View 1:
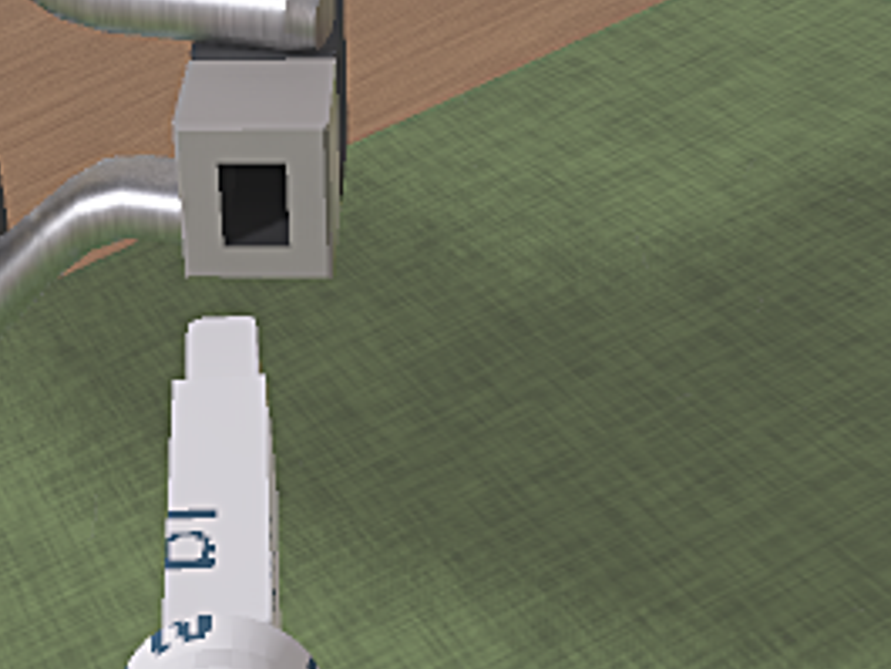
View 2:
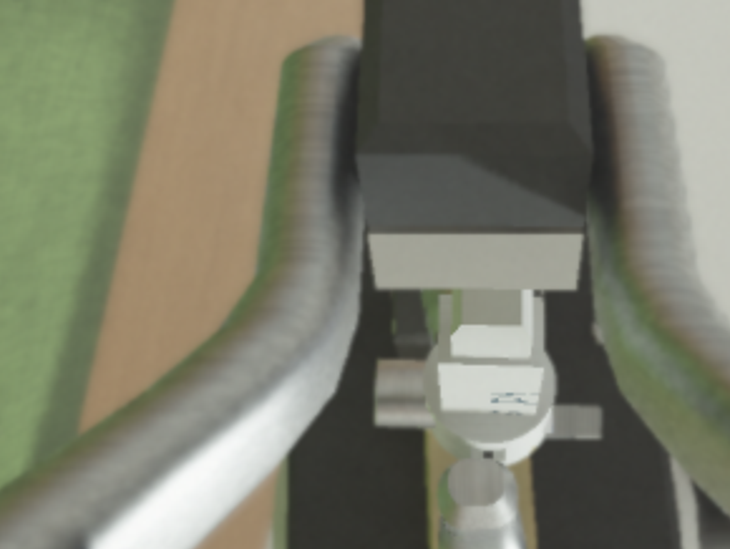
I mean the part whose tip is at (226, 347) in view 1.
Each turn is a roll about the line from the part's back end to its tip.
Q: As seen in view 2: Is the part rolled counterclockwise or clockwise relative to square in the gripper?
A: clockwise
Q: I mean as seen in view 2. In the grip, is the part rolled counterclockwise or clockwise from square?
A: clockwise
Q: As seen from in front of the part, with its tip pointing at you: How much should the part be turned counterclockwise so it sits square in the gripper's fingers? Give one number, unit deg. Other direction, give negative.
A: +4.6
